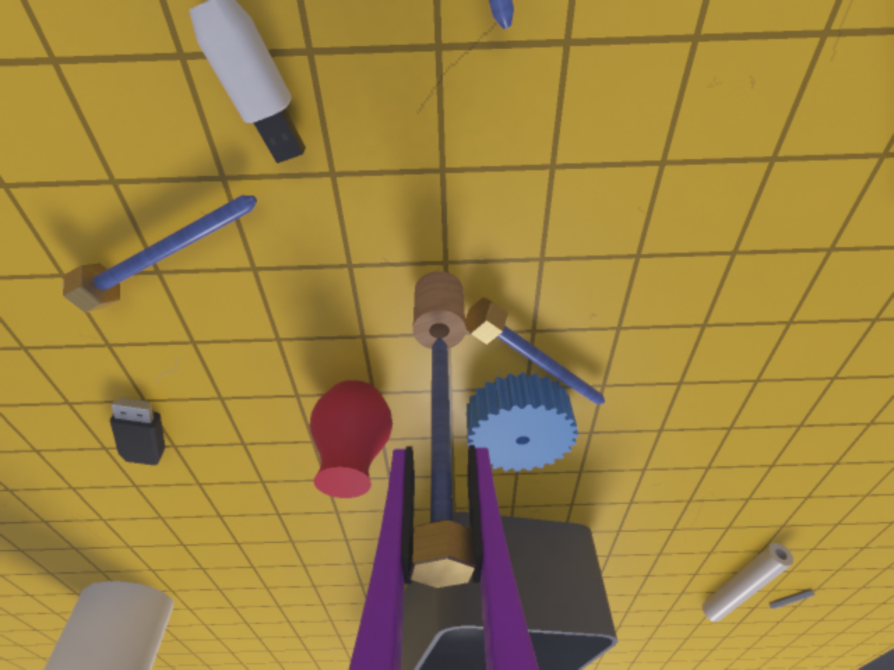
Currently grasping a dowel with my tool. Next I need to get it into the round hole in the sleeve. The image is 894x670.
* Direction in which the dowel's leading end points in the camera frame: [-0.02, -0.67, 0.74]
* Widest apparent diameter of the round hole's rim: 21 px
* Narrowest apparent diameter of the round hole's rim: 15 px
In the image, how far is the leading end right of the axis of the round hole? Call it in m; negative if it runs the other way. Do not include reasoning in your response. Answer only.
0.000
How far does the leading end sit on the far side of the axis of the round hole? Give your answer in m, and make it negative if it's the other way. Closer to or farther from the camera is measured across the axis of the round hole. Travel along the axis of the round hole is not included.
0.001
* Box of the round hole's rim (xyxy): [428, 323, 449, 338]
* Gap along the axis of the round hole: 0.004 m
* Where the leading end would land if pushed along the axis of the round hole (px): [439, 332]
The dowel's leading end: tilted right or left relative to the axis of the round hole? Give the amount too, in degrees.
0.1 degrees right
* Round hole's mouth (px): [439, 330]
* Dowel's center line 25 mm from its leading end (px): [440, 401]
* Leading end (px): [439, 340]
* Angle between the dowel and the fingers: 0.5 degrees
